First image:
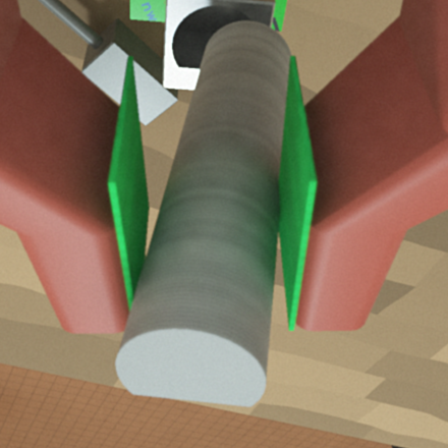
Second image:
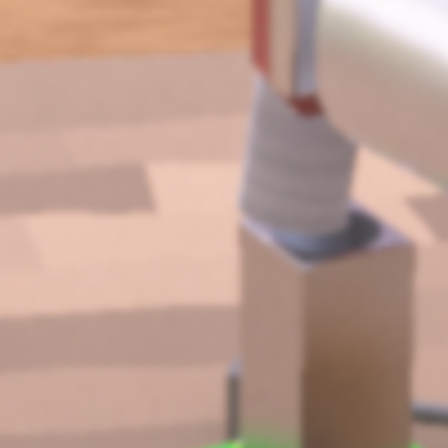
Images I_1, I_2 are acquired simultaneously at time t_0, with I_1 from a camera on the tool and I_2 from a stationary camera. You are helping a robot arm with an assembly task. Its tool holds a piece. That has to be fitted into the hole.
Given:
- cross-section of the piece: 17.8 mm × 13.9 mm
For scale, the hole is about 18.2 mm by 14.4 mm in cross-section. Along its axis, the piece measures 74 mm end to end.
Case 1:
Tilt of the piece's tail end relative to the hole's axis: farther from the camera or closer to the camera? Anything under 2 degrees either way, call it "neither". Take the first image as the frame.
closer
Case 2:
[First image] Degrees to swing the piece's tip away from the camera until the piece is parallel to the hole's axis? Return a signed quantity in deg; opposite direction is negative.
-4
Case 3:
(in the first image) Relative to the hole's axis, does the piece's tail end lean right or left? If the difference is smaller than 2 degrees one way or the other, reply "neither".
left
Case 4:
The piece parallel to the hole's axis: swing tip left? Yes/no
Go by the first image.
yes
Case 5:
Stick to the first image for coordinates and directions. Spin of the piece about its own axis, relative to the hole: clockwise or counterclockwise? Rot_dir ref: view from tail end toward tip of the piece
counterclockwise
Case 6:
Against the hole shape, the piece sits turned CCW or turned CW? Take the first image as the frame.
CCW
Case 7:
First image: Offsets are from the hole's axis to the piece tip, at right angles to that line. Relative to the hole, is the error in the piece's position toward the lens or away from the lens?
Away from the lens
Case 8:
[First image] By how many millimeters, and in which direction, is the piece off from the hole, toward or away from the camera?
1 mm away from the camera
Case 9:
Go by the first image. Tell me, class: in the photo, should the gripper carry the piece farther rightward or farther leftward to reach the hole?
It should carry it farther leftward.
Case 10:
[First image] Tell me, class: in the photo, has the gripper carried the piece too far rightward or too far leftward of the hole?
It has carried it too far rightward.
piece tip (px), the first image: (247, 63)
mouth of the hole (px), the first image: (216, 48)
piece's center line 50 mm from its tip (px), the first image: (216, 235)
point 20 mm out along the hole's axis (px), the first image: (217, 106)
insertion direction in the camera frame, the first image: [-0.02, -0.73, 0.68]
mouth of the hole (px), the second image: (327, 229)
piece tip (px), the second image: (291, 211)
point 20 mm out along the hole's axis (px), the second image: (328, 114)
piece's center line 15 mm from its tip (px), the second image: (306, 124)
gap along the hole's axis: 4 mm
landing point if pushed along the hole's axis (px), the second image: (291, 236)
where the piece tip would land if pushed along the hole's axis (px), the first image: (246, 52)
